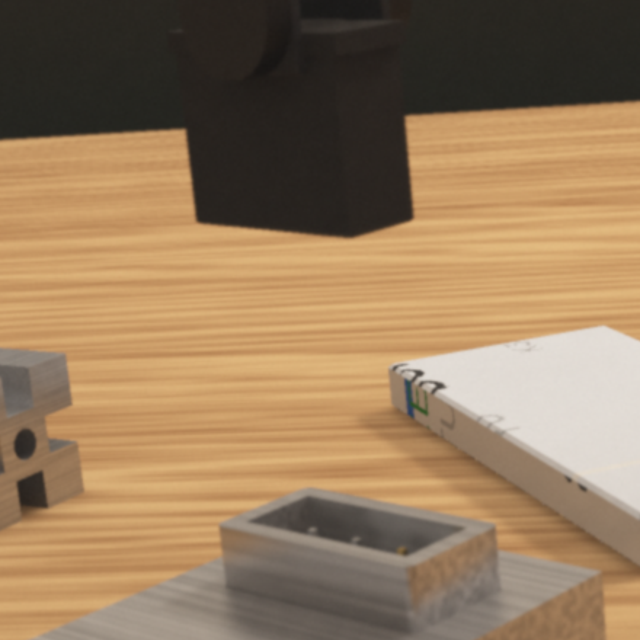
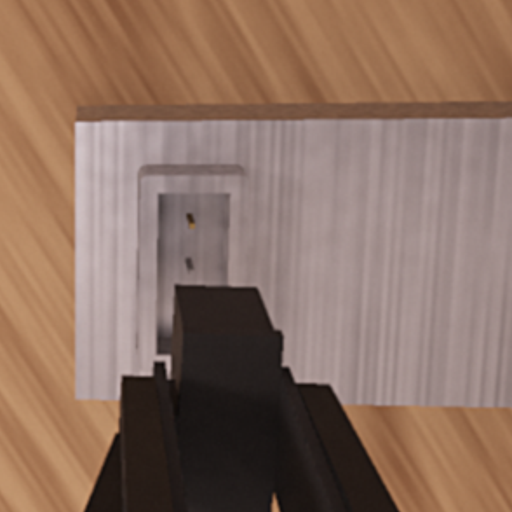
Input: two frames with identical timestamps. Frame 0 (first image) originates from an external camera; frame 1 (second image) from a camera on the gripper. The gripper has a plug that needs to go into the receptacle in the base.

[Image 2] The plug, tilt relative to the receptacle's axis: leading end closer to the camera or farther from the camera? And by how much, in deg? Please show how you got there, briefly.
If it were straight, the plug would be seen about 21° from end-on
It's seen about 21° from end-on
Its back end leans 21 - 21 = 0°
Answer: 0°
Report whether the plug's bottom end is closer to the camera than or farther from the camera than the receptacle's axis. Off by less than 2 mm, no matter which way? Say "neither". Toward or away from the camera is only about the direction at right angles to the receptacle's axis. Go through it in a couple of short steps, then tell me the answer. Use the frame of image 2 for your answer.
Image 2: leading end at (210,380), receptacle at (192,275)
Image 1: leading end at (303,223), receptacle at (354,524)
Let g be the gap along the axis, d the offset away from image 2's camera, and s the offset to the right in image 2
s ≈ -0.8 mm
In image 2 it looks 11.2 mm out along the axis: 0.28 g + 0.96 d + 0.01 s = 11.2
In image 1 it looks 28.9 mm out along the axis: 0.95 g + 0.17 d - 0.28 s = 28.9
Solving: g = 29.6 mm, d = 3.0 mm
Answer: Farther
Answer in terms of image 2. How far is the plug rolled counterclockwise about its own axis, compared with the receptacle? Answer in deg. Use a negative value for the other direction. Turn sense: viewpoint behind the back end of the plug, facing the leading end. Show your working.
Across its leading end, its midline runs from (169,378) to (251,381)
Matched to the receptacle, that would run from (169,379) to (251,380)
So it's rolled about 2° clockwise
Answer: -2
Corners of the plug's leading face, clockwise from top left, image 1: (196,224), (260,208), (414,221), (350,239)
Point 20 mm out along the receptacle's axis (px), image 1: (334,326)
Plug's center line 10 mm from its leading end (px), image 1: (292,118)
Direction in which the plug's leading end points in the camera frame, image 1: [0.08, 0.96, 0.26]
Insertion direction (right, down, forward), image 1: [0.08, 0.96, 0.26]
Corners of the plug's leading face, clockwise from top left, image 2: (174,283), (257,286), (245,474), (165,469)
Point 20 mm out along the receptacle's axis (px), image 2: (204,325)
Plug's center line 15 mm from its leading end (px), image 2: (223,435)
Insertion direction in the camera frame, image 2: [0.13, -0.25, 0.96]
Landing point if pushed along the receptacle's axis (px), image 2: (191,297)
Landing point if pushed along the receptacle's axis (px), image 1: (333,519)
